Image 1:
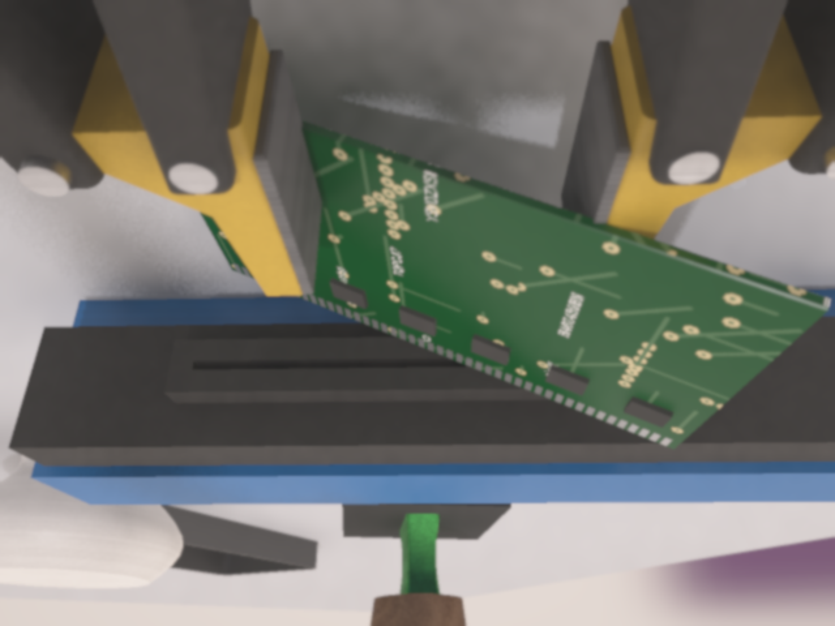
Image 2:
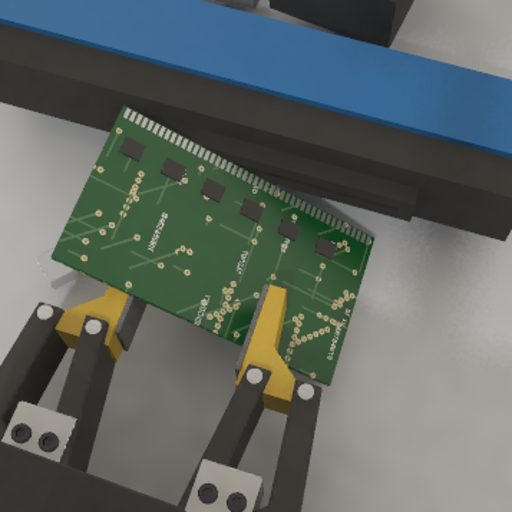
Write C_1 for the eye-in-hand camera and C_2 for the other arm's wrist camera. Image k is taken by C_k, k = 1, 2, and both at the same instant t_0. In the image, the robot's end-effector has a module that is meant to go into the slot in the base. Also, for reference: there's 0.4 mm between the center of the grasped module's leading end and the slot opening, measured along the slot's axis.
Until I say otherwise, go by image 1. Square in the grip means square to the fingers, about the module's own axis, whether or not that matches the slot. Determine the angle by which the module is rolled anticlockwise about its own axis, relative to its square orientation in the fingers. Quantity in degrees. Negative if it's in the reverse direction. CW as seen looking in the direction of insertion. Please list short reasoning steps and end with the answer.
Across its leading end, its midline runs from (243, 271) to (661, 440)
Square in the fingers, that would run from (212, 352) to (667, 346)
So it's rolled about 24° clockwise
=> -24

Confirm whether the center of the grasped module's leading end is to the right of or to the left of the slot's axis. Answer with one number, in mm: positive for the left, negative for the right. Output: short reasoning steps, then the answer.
Leading end at (437, 349), slot at (431, 362)
Gap along the axis ≈ 0.4 mm
Pushed straight in, it lands at (437, 350)
Its miss has a component of 6.3 px to the right
Scale that way ≈ 5.1 px/mm
Offset = 6.3 / 5.1 = 1.2 mm
=> -1.2

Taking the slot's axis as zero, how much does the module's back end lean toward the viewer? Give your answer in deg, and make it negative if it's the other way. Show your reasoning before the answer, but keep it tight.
Leading end at (437, 349)
50 mm back along its center line: (431, 196)
If it were straight, that would be at (431, 190)
The difference has a component of 5.3 px toward the viewer
At about 6.14 px/mm, that's 5.3 / 6.14 = 0.9 mm
Its back end leans asin(0.9 / 50) = 1° that way, so its leading end points away from the viewer
=> 1

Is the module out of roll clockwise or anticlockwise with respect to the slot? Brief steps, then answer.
Across its leading end, its midline runs from (243, 271) to (661, 440)
Matched to the slot, that would run from (212, 352) to (667, 346)
So it's rolled about 24° clockwise
=> Clockwise

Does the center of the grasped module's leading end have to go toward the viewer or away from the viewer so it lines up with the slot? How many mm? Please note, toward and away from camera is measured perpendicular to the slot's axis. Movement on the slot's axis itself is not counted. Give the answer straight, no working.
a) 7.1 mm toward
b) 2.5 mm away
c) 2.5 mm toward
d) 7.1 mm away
c

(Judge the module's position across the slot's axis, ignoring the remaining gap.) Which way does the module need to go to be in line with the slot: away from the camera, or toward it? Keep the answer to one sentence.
It needs to go toward the camera.

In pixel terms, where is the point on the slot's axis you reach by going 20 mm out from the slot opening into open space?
(428, 315)

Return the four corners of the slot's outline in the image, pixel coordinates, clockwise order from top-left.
(204, 360), (664, 355), (665, 364), (202, 369)

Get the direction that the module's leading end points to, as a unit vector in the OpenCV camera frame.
[0.04, 0.46, 0.89]

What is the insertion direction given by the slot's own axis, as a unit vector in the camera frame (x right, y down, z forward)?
[0.04, 0.47, 0.88]

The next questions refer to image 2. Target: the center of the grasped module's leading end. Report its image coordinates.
(254, 175)

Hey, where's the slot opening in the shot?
(258, 170)

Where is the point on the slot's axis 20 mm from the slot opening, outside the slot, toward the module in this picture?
(238, 222)

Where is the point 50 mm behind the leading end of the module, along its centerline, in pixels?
(203, 308)

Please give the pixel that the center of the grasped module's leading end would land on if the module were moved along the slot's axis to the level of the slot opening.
(254, 174)

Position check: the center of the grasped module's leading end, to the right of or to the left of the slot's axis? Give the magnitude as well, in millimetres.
Left, 0.6 mm

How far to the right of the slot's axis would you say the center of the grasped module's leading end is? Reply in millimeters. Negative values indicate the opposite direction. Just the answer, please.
-0.6
